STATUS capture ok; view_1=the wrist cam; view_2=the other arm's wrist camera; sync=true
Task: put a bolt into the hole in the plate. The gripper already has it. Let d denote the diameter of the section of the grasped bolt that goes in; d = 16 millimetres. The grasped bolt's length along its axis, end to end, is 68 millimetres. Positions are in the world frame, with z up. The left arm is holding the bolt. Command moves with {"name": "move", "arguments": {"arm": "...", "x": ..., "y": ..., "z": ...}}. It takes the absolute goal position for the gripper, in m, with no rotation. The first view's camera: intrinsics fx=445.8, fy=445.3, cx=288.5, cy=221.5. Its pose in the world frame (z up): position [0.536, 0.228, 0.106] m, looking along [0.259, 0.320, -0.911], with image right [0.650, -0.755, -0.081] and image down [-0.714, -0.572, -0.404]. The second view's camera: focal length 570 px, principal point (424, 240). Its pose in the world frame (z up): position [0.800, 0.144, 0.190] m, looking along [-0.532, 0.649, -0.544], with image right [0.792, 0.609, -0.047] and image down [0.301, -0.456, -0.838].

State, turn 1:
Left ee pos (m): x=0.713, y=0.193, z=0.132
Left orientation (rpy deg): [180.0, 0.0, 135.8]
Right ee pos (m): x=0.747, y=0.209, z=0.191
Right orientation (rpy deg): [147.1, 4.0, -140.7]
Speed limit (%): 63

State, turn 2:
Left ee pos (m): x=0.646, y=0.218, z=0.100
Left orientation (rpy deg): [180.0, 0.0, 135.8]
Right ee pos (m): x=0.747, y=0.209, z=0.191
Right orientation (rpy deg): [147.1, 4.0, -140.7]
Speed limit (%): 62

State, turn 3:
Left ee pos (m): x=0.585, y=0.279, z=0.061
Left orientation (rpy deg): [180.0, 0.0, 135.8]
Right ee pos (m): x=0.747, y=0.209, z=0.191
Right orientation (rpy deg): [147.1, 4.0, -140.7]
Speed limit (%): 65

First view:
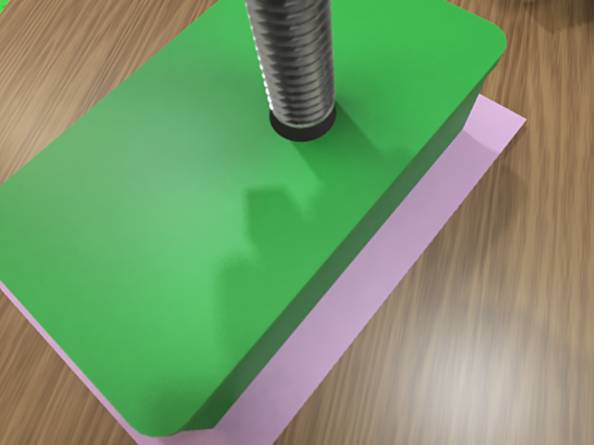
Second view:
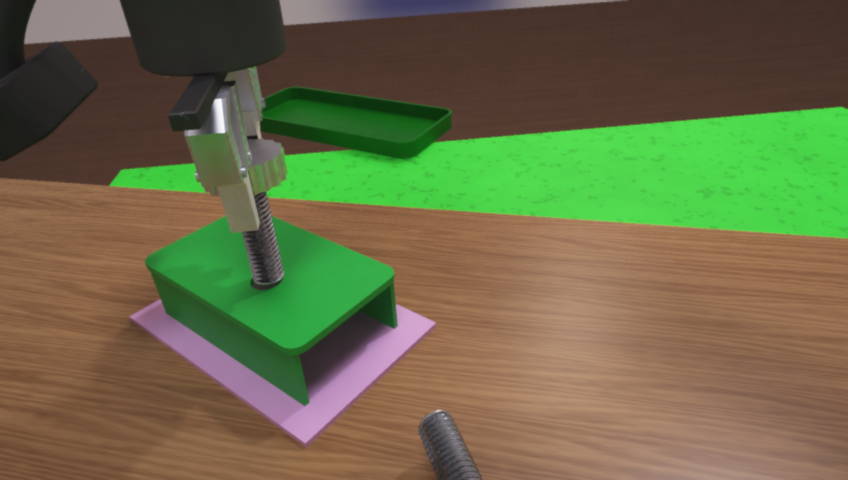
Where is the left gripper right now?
x=0.585, y=0.279, z=0.061

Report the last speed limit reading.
65%

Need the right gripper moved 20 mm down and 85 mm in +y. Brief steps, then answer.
Now at x=0.747, y=0.209, z=0.191
Move by x=0.000, y=0.085, z=-0.020
x: 0.747 + 0.000 = 0.747
y: 0.209 + 0.085 = 0.294
z: 0.191 - 0.020 = 0.171
Final answer: {"name": "move", "arguments": {"arm": "right", "x": 0.747, "y": 0.294, "z": 0.171}}

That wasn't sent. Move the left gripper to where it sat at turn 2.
{"name": "move", "arguments": {"arm": "left", "x": 0.646, "y": 0.218, "z": 0.100}}
